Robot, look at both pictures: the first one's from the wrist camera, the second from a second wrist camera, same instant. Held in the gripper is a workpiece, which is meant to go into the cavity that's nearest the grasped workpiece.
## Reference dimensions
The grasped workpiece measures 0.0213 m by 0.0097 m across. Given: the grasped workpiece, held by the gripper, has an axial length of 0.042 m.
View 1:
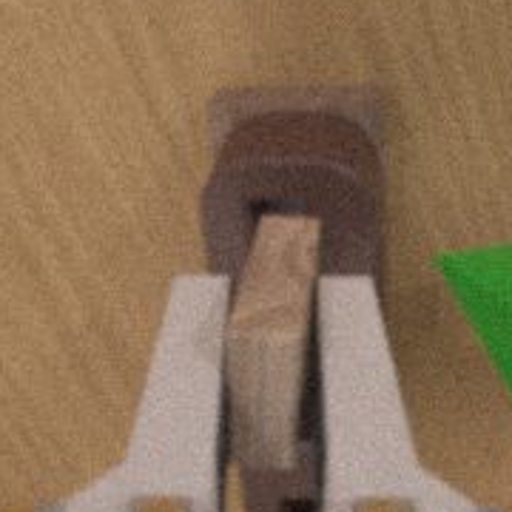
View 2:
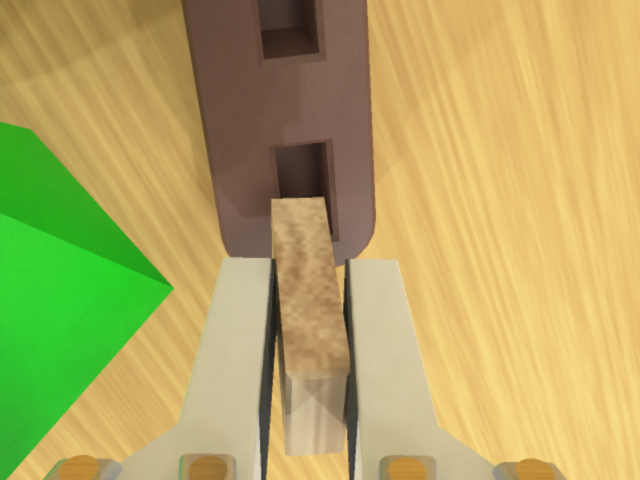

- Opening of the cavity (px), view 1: (279, 253)
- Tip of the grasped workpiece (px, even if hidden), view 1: (288, 271)
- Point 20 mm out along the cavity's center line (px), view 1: (264, 316)
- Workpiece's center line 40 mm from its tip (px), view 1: (263, 395)
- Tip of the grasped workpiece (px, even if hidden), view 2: (296, 238)
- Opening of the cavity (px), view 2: (305, 195)
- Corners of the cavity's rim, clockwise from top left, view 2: (274, 150), (326, 144), (334, 237), (285, 243)
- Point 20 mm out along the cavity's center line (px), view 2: (318, 247)
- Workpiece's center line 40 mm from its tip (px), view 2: (315, 406)
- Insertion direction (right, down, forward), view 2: [-0.13, -0.52, 0.84]
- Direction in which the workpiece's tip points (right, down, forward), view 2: [-0.10, -0.66, 0.74]
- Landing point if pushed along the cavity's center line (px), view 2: (291, 210)
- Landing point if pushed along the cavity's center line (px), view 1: (295, 239)

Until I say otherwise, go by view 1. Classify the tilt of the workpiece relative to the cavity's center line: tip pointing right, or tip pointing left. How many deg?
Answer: 0°

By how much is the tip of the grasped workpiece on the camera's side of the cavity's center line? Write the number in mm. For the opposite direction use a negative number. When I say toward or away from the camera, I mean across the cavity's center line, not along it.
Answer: 3.9

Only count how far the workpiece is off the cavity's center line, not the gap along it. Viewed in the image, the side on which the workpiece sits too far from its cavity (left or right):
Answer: Right

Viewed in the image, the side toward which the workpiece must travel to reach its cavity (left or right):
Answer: Left

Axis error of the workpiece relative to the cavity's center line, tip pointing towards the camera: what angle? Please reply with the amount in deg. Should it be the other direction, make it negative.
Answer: -10

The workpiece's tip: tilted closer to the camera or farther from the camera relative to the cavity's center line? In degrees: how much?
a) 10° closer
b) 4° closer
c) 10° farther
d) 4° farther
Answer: c

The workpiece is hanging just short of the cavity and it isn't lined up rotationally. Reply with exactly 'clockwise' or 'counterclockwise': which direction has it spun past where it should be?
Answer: clockwise

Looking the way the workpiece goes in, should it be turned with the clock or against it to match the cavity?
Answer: Against it

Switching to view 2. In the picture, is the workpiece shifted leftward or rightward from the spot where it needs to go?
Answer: It's shifted leftward.

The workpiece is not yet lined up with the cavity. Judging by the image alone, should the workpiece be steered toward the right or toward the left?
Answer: Toward the right
